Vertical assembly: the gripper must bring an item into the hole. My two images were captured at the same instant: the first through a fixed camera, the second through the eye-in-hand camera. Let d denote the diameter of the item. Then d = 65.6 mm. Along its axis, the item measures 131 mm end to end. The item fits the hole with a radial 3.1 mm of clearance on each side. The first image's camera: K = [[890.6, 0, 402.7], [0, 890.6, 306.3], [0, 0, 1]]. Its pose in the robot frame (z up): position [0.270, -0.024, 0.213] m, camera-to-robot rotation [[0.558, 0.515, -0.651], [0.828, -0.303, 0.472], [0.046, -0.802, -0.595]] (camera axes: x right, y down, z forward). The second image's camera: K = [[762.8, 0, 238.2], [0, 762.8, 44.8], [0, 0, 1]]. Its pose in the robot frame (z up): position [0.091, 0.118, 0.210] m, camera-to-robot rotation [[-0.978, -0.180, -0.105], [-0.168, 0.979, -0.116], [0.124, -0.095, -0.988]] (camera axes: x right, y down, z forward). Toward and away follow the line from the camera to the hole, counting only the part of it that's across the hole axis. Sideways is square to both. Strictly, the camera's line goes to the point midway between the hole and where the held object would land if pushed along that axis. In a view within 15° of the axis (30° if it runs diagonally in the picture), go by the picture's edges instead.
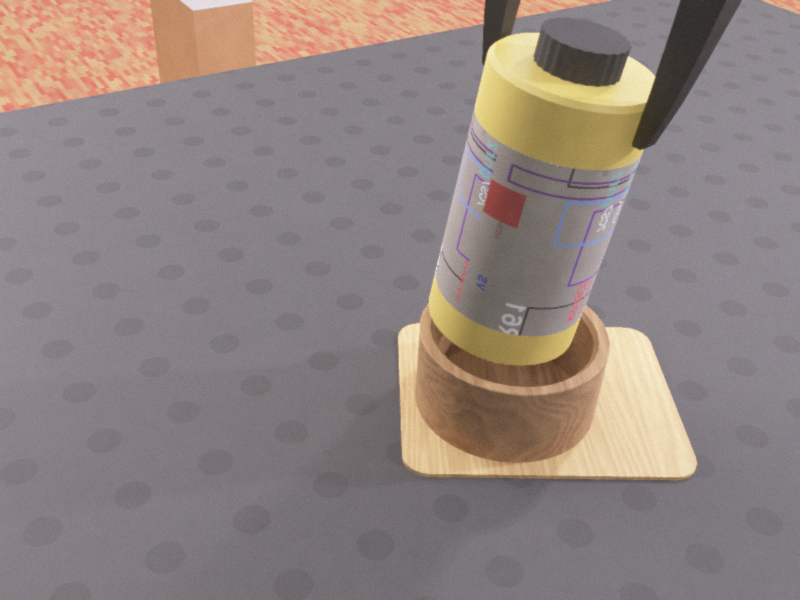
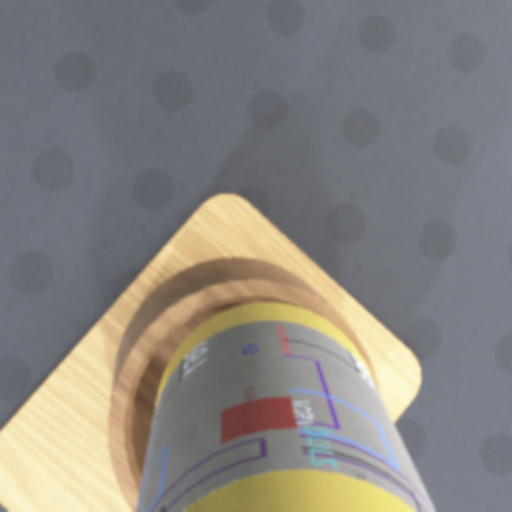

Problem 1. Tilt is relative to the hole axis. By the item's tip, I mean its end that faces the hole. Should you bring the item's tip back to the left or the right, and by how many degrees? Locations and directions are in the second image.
The left, 7°
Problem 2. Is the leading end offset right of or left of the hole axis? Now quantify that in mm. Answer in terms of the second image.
Right, 6.3 mm
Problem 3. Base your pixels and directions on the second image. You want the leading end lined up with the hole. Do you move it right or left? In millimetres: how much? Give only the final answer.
Left, 6.3 mm
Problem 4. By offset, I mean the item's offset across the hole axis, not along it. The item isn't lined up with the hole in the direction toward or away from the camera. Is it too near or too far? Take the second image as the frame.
Too near
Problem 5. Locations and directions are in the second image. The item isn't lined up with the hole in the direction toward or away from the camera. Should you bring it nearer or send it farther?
Farther
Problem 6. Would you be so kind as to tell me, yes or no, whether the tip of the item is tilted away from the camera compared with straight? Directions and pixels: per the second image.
No
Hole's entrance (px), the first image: (514, 330)
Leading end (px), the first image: (500, 318)
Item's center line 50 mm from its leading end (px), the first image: (528, 225)
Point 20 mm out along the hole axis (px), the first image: (519, 294)
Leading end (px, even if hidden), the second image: (266, 410)
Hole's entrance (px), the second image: (248, 422)
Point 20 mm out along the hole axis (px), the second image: (258, 449)
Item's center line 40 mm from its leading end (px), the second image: (275, 483)
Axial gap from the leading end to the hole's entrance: 7.3 mm
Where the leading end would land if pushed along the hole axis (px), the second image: (262, 401)
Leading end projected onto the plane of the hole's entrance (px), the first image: (498, 331)
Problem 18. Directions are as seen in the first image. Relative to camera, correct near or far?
Far
